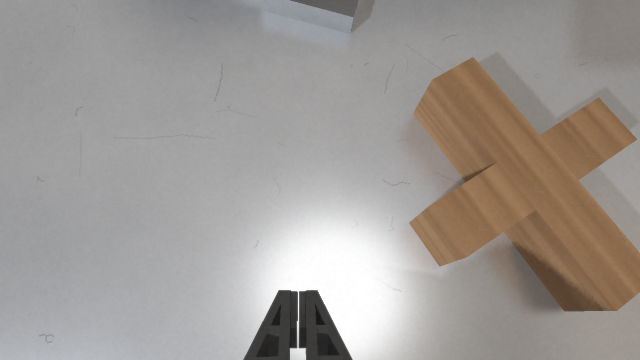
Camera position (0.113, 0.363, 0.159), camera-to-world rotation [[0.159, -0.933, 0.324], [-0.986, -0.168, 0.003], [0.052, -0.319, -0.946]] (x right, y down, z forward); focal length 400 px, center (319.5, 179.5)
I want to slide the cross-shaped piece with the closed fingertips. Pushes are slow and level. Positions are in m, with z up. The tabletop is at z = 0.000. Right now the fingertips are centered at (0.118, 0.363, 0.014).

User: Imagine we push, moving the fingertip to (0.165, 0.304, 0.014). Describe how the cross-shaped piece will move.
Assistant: It slides along with almost no turn.
